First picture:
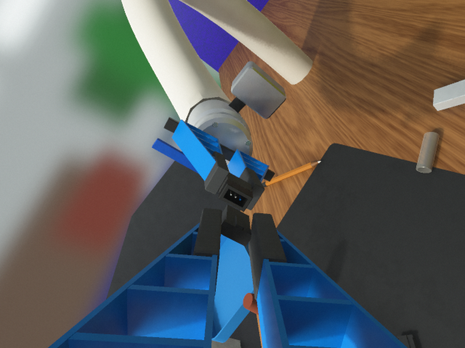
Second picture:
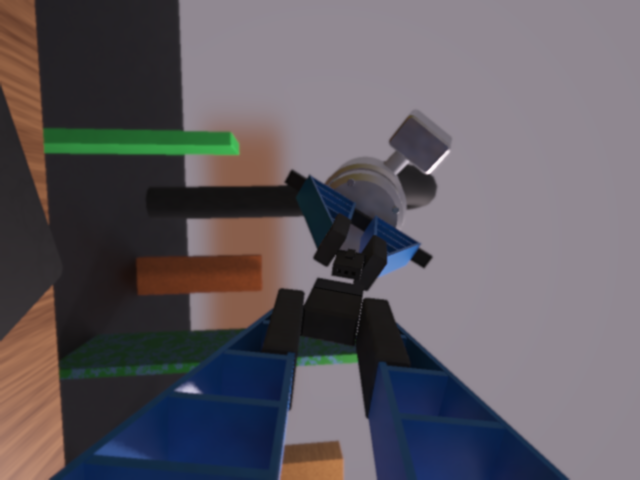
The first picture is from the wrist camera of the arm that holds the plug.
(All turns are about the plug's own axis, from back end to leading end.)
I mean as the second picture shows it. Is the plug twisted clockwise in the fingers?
no
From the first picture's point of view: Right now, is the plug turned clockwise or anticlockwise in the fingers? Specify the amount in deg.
clockwise, 23.6 deg
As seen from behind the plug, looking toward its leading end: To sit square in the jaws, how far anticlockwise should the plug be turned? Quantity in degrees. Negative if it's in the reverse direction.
23.6
